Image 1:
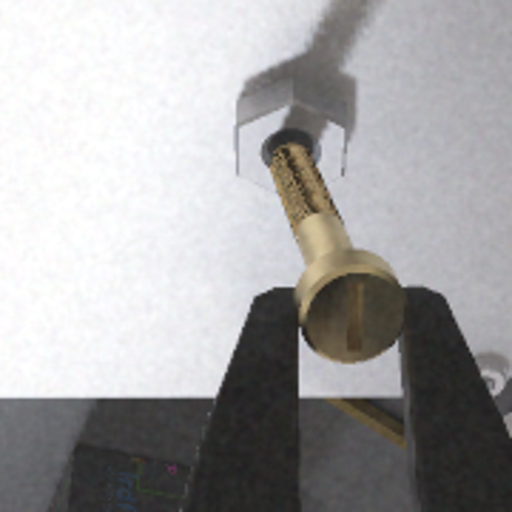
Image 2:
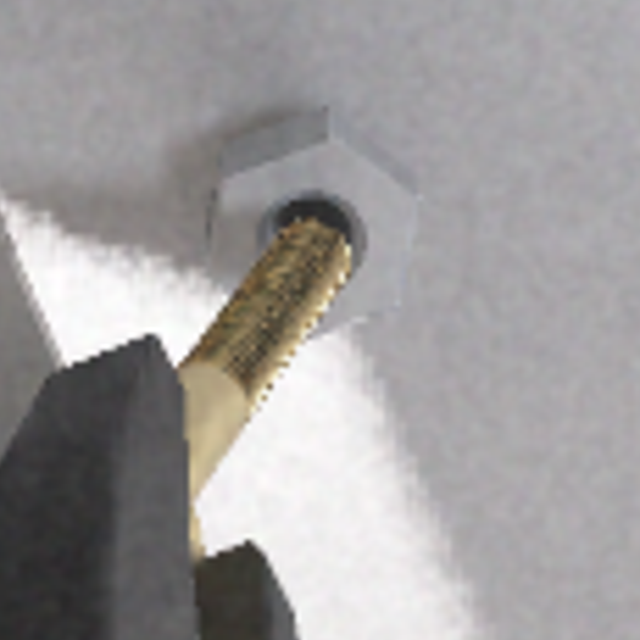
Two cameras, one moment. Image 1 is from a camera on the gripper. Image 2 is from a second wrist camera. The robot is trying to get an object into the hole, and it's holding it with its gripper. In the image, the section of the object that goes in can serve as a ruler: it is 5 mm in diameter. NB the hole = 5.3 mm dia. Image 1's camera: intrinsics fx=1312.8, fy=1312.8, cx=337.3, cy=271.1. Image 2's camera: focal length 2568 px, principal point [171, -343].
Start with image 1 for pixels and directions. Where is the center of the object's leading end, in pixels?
[291, 163]

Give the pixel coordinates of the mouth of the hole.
[291, 152]

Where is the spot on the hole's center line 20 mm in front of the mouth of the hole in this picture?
[296, 275]

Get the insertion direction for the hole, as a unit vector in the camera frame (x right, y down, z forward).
[-0.05, -0.68, 0.73]

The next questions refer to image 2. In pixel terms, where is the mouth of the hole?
[311, 242]

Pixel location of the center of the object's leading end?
[313, 255]

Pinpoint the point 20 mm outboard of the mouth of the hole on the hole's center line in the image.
[324, 395]

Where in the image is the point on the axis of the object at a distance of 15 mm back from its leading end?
[234, 365]

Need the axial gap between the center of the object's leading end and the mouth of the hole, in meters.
0.0019

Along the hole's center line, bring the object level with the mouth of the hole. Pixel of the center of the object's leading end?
[312, 242]

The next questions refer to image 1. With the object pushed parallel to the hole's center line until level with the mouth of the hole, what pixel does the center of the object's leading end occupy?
[290, 152]

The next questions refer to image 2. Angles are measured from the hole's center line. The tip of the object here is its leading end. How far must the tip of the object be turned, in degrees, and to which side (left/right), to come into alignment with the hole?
19 degrees, left

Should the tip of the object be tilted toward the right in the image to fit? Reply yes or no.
no
